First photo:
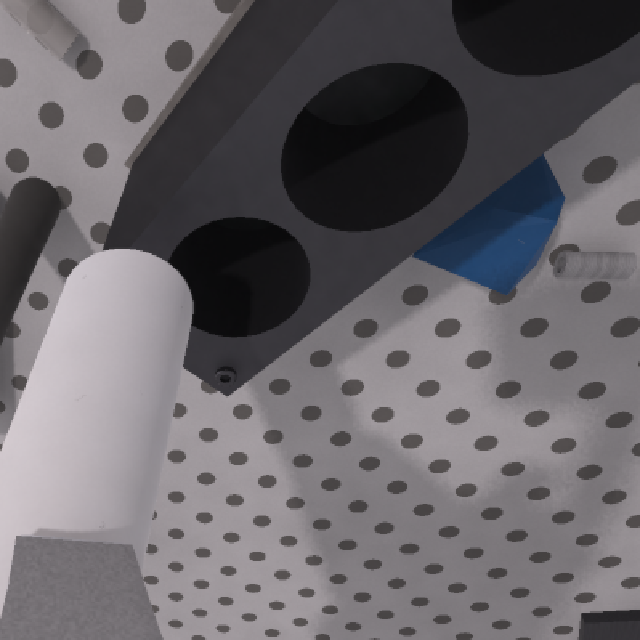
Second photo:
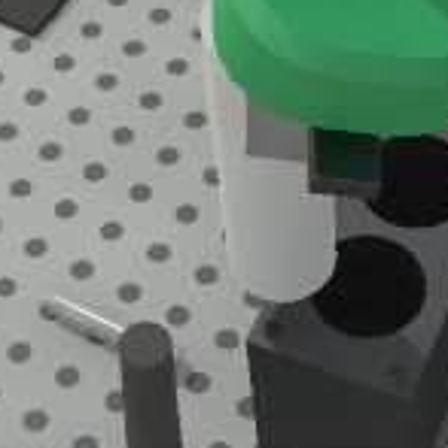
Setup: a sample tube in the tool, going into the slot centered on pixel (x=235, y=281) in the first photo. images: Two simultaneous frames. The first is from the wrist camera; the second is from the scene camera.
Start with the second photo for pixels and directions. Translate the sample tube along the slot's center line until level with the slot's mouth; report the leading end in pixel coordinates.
(285, 288)

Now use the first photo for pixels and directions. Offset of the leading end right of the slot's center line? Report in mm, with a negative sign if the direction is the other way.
-22

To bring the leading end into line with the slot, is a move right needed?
yes

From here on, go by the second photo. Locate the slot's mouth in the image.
(367, 285)

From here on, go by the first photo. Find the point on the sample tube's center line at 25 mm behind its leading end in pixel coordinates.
(104, 382)

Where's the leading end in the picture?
(127, 304)

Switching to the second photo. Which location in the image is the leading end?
(282, 256)

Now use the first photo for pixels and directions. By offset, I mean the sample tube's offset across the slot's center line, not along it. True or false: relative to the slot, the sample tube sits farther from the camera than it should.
False

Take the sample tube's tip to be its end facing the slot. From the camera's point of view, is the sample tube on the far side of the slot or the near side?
The near side

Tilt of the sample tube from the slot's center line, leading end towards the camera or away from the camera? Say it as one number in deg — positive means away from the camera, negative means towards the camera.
0

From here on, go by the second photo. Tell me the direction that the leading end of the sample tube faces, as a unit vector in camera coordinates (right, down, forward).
[0.09, 0.61, 0.79]

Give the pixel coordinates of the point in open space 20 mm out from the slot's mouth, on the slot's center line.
(366, 248)

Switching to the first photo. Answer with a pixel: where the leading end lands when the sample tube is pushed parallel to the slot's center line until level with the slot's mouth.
(140, 258)

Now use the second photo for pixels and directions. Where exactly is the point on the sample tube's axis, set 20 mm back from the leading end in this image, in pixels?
(279, 217)

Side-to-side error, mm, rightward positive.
-22 mm
